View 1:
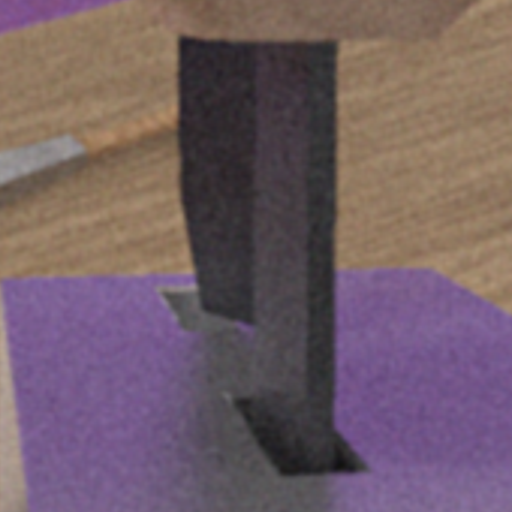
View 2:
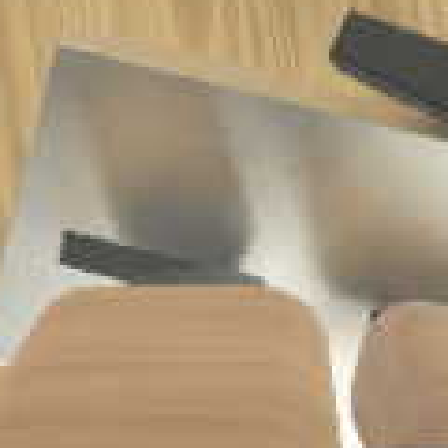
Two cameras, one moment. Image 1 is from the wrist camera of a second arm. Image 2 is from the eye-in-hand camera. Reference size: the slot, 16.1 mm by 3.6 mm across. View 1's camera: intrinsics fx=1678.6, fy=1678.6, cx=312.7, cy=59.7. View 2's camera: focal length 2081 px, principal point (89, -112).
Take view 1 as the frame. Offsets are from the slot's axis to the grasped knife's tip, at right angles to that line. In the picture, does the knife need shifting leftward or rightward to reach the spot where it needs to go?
It needs shifting leftward.
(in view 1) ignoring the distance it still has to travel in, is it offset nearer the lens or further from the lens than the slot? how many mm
nearer the lens, 6 mm
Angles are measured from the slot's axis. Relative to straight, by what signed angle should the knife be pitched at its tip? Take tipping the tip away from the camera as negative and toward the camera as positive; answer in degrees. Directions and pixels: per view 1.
-3°
